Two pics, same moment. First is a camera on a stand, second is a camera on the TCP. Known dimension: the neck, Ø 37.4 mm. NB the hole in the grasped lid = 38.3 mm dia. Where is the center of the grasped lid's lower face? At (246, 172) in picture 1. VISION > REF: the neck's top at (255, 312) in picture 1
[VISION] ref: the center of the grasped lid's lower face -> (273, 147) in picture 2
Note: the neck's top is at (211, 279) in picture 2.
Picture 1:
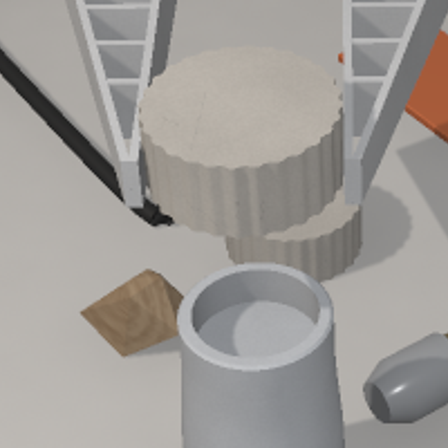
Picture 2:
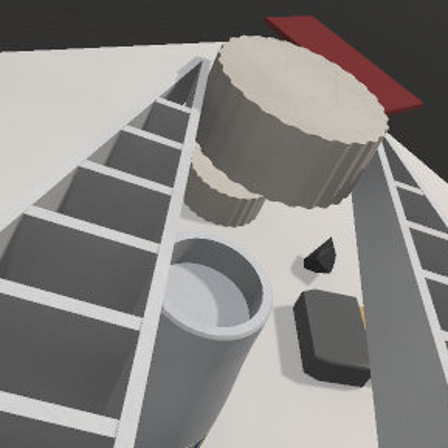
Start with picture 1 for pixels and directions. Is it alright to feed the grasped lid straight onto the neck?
No. Move the grasped lid 3.3 mm further from the camera. Then push it straight on.
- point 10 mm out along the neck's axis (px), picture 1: (253, 281)
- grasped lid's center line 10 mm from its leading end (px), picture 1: (243, 136)
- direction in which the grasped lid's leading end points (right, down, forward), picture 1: [0.00, 0.76, 0.65]
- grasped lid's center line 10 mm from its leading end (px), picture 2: (290, 114)
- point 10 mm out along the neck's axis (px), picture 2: (224, 254)
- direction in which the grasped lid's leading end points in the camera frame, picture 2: [-0.40, 0.80, 0.45]
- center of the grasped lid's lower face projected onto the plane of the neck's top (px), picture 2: (212, 270)
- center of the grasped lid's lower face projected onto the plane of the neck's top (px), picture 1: (255, 322)
